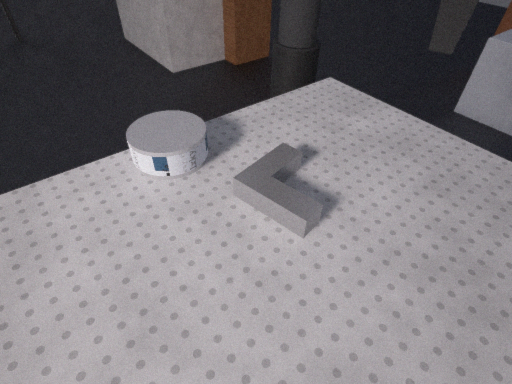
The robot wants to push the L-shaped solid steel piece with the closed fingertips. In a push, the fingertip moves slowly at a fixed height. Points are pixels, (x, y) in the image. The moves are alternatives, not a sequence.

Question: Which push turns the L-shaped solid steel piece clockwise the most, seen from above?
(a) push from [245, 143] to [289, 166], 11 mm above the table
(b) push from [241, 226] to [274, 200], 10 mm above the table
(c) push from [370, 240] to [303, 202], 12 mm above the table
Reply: (a)

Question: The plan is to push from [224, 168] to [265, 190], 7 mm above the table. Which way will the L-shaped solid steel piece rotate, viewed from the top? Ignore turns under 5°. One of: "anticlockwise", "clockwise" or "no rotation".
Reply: anticlockwise

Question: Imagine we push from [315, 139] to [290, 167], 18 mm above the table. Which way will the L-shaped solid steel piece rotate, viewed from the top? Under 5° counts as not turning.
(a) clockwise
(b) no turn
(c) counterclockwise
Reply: b
